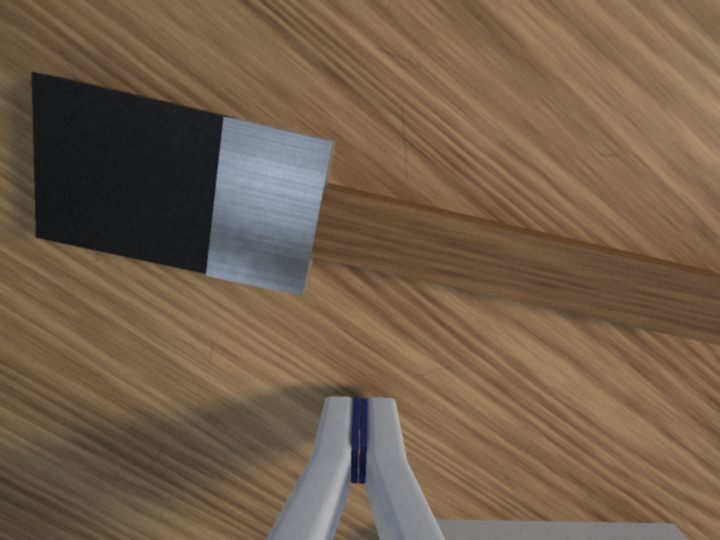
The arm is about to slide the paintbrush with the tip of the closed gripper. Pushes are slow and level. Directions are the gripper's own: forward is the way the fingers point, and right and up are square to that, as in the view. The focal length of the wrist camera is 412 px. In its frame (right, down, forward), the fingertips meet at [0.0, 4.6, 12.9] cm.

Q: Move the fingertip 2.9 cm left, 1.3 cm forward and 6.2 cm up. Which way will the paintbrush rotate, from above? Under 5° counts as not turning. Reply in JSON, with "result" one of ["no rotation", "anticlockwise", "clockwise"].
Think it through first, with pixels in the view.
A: The push goes from [359, 416] to [257, 213].
In the view, it goes mostly up.
The center of mass is at [343, 224].
The push's line passes left of the center of mass.
Pushing up, left of the center of mass, turns it clockwise.
Answer: {"result": "clockwise"}

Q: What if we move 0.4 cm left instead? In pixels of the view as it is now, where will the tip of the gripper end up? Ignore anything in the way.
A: [345, 416]

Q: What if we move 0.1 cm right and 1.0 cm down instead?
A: [361, 438]

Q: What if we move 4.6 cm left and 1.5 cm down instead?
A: [222, 444]
